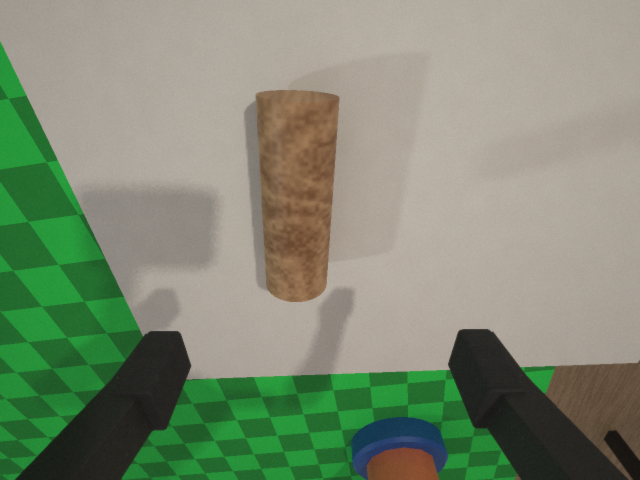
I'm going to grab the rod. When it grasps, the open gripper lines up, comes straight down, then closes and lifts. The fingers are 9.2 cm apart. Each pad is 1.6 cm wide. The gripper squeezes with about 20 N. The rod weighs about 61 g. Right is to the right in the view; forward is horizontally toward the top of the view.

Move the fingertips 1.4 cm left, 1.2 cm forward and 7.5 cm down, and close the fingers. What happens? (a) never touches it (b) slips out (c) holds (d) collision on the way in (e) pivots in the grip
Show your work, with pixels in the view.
Open fingertips: (204, 219) and (379, 218)
Their height above the table: 1.8 cm
Way in: clear.
The fingers overlap it by 1.8 cm from their tips.
Width at the pads: 3.6 cm
Once gripped, the pads press on it about 5° from head-on.
Weight: about 61 g
Center of mass: (297, 203), 0.9 cm horizontally from the middle of where it's gripped
The pads can hold that.
Answer: c
